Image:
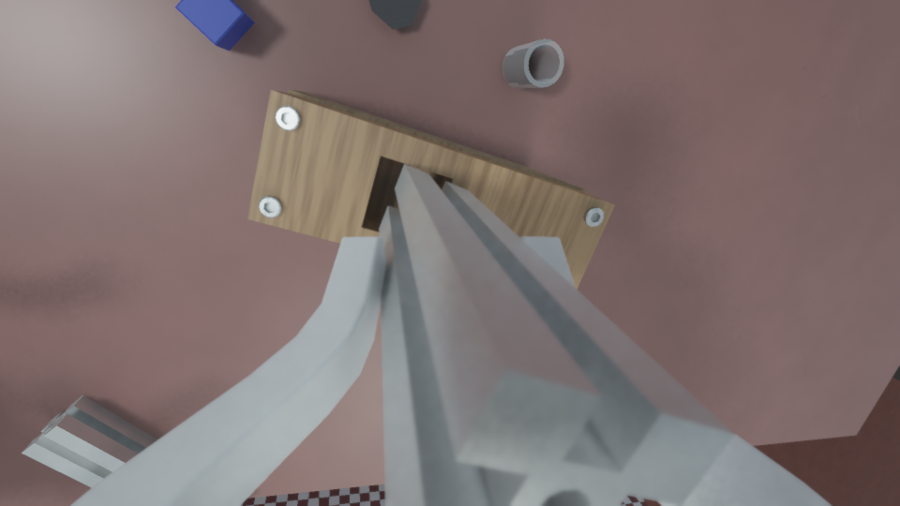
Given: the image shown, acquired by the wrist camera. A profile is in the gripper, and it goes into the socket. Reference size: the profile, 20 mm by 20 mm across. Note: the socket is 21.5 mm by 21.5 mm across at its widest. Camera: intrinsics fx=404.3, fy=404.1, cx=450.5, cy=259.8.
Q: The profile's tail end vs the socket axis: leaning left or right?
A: Right
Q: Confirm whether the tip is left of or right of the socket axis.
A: Right
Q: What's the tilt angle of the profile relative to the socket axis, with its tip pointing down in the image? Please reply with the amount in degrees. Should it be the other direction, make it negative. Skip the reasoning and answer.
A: -1
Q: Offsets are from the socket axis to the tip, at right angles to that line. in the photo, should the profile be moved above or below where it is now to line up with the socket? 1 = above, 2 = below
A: 1
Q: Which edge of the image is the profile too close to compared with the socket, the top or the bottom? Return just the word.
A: bottom
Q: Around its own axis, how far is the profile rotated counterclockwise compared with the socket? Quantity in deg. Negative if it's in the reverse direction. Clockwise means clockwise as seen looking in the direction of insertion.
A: -5
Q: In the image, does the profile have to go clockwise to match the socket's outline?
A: No.
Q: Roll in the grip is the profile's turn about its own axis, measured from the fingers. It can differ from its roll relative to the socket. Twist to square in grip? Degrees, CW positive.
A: -24°
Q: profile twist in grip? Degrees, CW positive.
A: +24°
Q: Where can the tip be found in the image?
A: [423, 209]
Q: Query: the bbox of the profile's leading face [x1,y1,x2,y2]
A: [379, 163, 468, 251]
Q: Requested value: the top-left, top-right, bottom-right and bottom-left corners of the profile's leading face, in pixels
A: [404, 163], [468, 190], [441, 251], [379, 228]
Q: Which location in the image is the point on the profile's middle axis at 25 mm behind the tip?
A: [435, 234]
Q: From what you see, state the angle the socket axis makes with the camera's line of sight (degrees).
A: 12
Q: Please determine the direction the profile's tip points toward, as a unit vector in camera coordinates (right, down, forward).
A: [-0.17, -0.35, 0.92]
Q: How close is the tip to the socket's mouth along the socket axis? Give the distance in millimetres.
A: Can't tell exactly from nearly end-on: probably 0 to 11 mm. A look from the side would help.
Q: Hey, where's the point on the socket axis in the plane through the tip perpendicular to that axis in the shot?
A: [407, 204]
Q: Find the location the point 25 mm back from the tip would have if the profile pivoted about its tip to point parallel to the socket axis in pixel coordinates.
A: [431, 233]
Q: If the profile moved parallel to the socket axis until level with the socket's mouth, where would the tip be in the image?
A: [423, 208]
